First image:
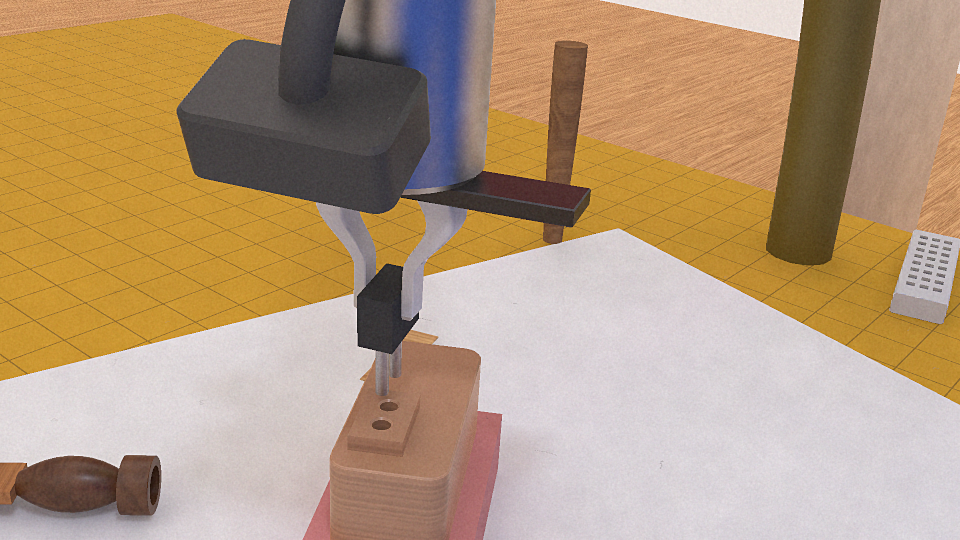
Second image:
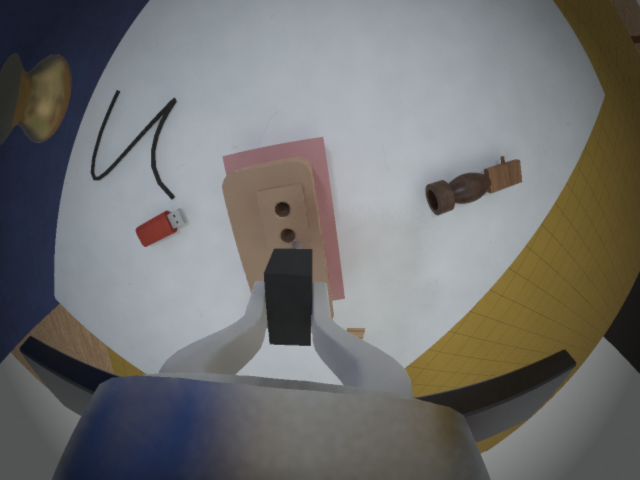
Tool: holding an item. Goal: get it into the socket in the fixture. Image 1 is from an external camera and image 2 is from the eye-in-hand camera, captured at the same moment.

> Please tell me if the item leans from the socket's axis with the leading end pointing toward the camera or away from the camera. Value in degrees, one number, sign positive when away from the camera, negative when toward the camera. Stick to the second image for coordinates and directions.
+3.7

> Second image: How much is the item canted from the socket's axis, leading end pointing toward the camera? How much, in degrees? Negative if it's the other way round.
-3.7

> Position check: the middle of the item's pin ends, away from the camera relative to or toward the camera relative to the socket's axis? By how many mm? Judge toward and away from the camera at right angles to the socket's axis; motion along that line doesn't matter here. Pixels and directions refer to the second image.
away, 14.0 mm

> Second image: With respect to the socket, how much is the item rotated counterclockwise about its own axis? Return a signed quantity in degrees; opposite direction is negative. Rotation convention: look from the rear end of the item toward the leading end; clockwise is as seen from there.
-10.4

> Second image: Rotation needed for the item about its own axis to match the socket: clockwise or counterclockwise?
counterclockwise

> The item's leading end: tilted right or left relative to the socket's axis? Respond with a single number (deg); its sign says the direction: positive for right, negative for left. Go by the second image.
+1.2

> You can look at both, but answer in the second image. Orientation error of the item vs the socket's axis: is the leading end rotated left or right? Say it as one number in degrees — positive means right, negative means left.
+1.2
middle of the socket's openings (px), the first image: [385, 414]
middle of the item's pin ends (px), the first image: [388, 383]
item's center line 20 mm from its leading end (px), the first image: [388, 337]
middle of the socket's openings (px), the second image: [285, 223]
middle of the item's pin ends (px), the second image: [296, 258]
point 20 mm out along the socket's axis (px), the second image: [279, 240]
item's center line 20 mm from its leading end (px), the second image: [293, 279]
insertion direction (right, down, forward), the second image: [-0.04, -0.37, 0.93]
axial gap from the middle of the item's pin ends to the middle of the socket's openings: 2.9 mm
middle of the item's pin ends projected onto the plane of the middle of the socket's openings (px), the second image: [297, 255]
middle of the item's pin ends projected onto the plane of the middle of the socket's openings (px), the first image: [388, 389]

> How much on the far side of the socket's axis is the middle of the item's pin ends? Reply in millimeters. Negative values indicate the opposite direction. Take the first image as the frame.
+16.0

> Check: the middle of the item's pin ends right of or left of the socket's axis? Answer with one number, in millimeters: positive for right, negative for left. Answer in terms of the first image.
+1.0

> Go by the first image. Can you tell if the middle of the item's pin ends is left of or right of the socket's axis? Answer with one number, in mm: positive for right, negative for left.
+1.0

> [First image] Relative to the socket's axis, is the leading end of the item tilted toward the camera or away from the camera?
away

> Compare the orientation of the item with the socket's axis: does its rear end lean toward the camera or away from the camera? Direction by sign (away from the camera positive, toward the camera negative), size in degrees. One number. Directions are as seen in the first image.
-3.8
